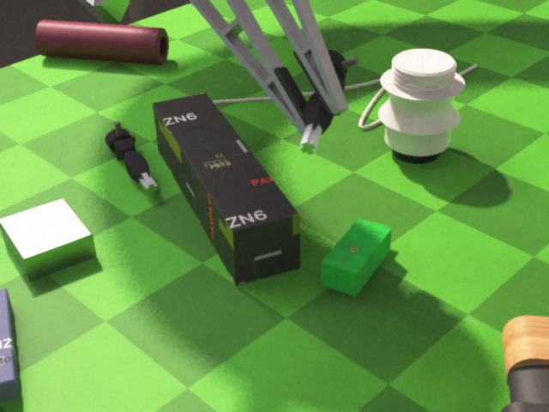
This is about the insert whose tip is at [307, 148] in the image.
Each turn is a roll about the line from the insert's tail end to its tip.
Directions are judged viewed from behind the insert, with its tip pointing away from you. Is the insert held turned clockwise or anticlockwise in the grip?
anticlockwise
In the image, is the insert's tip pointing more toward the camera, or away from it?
toward
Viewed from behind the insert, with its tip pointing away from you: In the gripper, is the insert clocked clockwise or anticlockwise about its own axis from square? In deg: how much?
anticlockwise, 16°
